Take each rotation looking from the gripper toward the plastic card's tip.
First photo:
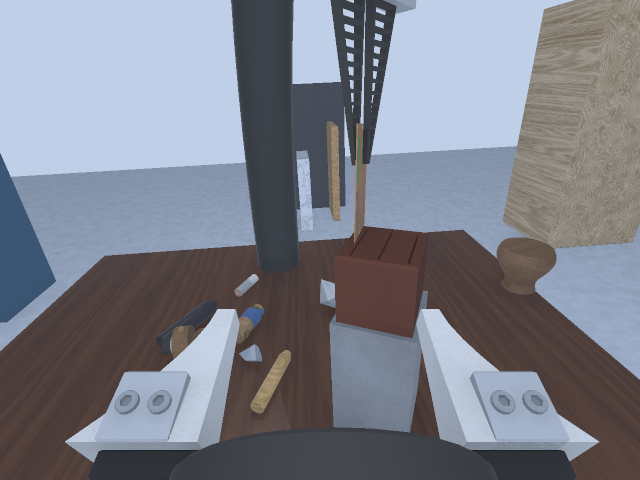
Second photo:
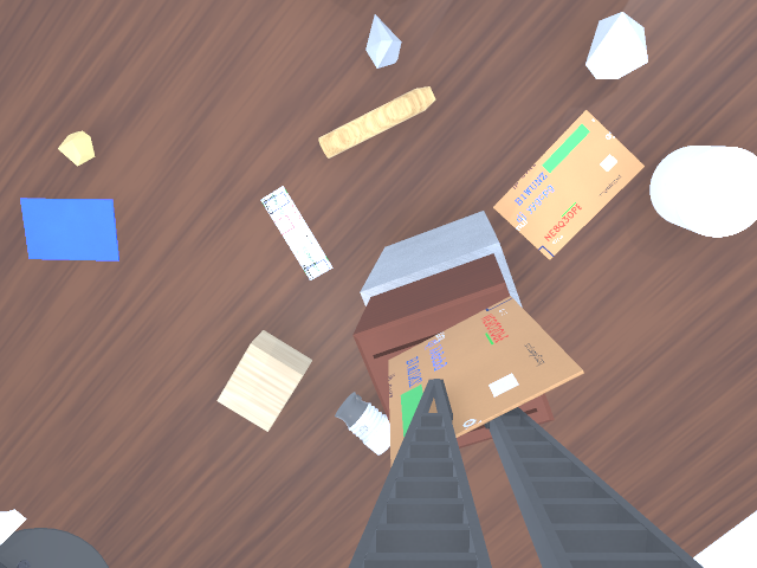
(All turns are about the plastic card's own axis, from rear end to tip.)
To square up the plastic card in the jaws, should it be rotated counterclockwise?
No
